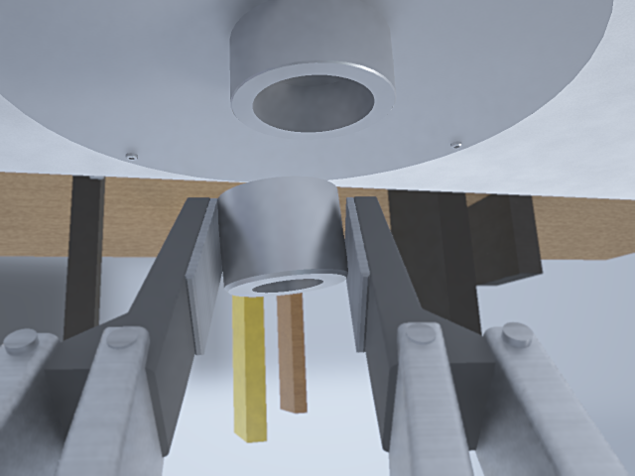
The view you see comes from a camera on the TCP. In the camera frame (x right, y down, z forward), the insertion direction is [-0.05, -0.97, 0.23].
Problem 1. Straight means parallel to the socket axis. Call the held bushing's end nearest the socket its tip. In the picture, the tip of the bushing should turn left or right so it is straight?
right
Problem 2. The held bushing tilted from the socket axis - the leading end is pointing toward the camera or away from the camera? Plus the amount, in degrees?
0°
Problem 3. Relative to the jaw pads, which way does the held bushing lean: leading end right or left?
Left
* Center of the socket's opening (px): [313, 106]
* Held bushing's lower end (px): [277, 198]
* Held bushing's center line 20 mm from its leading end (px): [286, 274]
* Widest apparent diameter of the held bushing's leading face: 122 px
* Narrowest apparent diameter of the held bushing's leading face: 38 px
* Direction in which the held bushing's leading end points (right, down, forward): [-0.13, -0.96, 0.23]
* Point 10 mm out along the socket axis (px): [315, 141]
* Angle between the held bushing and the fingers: 47°
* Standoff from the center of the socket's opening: 25 mm
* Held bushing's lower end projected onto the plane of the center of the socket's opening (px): [274, 107]
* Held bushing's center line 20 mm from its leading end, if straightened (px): [280, 275]
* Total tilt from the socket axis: 4°
